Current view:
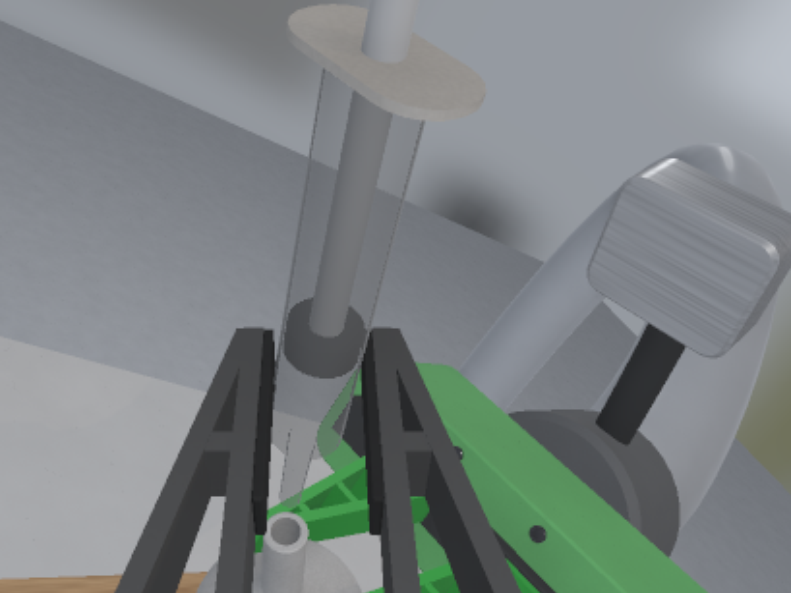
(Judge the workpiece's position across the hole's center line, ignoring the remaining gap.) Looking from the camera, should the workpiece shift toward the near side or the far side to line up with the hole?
Near side
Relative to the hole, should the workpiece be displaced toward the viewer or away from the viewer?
Toward the viewer
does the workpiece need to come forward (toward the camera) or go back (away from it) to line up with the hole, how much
forward, 4 mm
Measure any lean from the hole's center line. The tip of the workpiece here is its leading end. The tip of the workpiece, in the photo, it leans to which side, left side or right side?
left
